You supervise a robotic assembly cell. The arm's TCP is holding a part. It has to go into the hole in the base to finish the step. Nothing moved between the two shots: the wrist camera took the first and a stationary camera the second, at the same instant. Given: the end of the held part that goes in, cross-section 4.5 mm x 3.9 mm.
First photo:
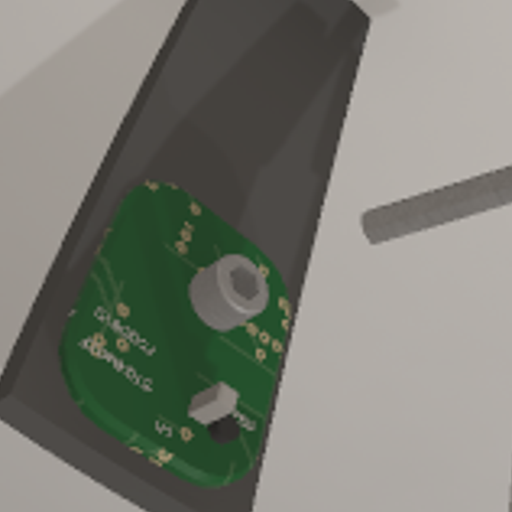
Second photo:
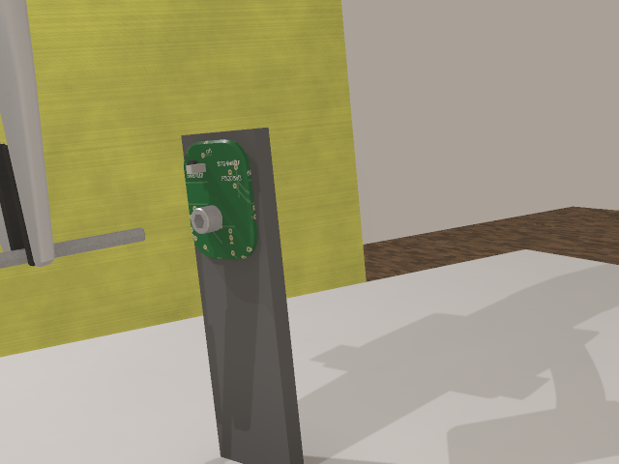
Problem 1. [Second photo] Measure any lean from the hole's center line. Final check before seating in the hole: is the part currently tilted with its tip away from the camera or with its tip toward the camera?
It is tilted with its tip 16.1° toward the camera.

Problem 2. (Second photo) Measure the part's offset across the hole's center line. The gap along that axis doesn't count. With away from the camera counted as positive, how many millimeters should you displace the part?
-3.0 mm

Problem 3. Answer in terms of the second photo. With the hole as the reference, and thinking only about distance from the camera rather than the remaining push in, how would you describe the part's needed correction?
Closer to the camera

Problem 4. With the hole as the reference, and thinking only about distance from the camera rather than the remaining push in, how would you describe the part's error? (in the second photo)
Further from the camera than the target
